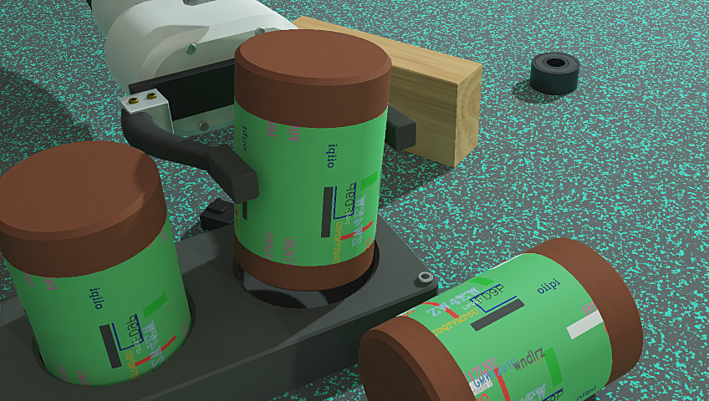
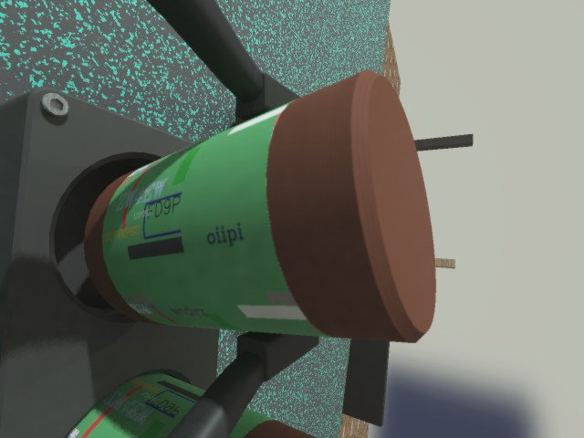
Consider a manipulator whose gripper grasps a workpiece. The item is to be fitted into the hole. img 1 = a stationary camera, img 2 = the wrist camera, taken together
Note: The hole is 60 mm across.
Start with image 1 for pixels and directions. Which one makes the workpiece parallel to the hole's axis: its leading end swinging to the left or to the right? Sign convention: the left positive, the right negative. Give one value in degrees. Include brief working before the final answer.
Leading end at [304, 254]
50 mm back along its center line: [309, 148]
If it were straight, that would be at [294, 156]
The difference has a component of 15.9 px to the right
At about 2.55 px/mm, that's 15.9 / 2.55 = 6.2 mm
Its rear end leans asin(6.2 / 50) = 7° that way, so its leading end points to the left
Final answer: -7
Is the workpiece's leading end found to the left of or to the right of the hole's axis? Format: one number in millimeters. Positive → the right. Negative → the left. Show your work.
Leading end at [304, 254], hole at [306, 256]
Gap along the axis ≈ 5.6 mm
Pushed straight in, it lands at [305, 264]
Its miss has a component of 1.9 px to the left
Scale that way ≈ 2.32 px/mm
Offset = 1.9 / 2.32 = 0.8 mm
Final answer: -0.8
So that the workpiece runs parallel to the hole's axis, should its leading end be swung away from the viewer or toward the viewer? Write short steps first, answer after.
Leading end at [304, 254]
50 mm back along its center line: [309, 148]
If it were straight, that would be at [294, 156]
The difference has a component of 8.4 px away from the viewer
At about 1.39 px/mm, that's 8.4 / 1.39 = 6.0 mm
Its rear end leans asin(6.0 / 50) = 7° that way, so its leading end points toward the viewer
Final answer: away
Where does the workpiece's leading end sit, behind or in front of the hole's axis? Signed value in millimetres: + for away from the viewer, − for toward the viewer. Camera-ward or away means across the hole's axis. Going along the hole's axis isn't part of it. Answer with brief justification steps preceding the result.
Image 1: leading end at [304, 254], hole at [306, 256]
Image 2: leading end at [167, 243], hole at [149, 236]
Let g be the gap along the axis, d the offset away from image 1's camera, and s the offset to the right in image 1
s ≈ -0.8 mm
In image 1 it looks 1.3 mm out along the axis: 0.76 g + 0.65 d = 1.3
In image 2 it looks 6.6 mm out along the axis: 0.57 g - 0.78 d + 0.25 s = 6.6
Solving: g = 5.6 mm, d = -4.6 mm
Final answer: -4.6
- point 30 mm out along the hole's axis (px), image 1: [300, 201]
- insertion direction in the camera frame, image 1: [0.03, 0.80, 0.60]
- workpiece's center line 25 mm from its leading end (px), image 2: [212, 236]
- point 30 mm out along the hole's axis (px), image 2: [206, 240]
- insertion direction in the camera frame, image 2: [-0.87, -0.02, 0.49]
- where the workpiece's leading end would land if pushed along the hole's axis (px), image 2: [158, 242]
